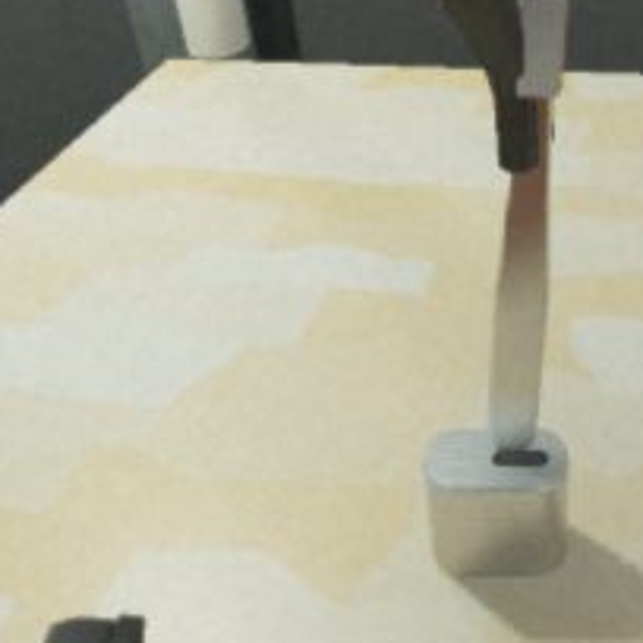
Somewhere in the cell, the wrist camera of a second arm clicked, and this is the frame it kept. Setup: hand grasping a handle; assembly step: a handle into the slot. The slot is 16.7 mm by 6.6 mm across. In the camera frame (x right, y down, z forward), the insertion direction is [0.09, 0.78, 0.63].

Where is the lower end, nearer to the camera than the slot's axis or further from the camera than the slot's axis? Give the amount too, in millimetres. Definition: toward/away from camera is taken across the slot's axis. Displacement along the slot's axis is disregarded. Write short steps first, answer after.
Lower end at (510, 446), slot at (520, 458)
Gap along the axis ≈ 0.5 mm
Pushed straight in, it lands at (510, 447)
Its miss has a component of 10.7 px further from the camera
Scale that way ≈ 2.51 px/mm
Offset = 10.7 / 2.51 = 4.3 mm
So: 4.3 mm further

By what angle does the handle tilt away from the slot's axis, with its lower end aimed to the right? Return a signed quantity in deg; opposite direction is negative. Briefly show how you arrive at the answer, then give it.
Lower end at (510, 446)
50 mm back along its center line: (520, 302)
If it were straight, that would be at (505, 310)
The difference has a component of 15.2 px to the right
At about 3.88 px/mm, that's 15.2 / 3.88 = 3.9 mm
Its back end leans asin(3.9 / 50) = 4° that way, so its lower end points to the left
So: -4

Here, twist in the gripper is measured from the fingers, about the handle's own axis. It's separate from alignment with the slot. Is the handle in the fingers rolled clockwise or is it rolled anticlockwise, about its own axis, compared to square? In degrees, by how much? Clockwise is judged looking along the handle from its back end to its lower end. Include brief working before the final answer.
Across its lower end, its midline runs from (495, 445) to (525, 447)
Square in the fingers, that would run from (496, 442) to (524, 450)
So it's rolled about 19° anticlockwise
So: 19° anticlockwise

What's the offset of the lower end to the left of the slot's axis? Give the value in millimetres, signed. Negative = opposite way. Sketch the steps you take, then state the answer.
Lower end at (510, 446), slot at (520, 458)
Gap along the axis ≈ 0.5 mm
Pushed straight in, it lands at (510, 447)
Its miss has a component of 9.5 px to the left
Scale that way ≈ 3.48 px/mm
Offset = 9.5 / 3.48 = 2.7 mm
So: 2.7

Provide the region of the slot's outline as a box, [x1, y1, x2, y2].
[491, 449, 549, 467]

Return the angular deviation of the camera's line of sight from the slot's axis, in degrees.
44

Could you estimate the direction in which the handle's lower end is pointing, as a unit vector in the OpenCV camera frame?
[0.00, 0.82, 0.58]

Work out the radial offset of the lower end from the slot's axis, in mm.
5.1
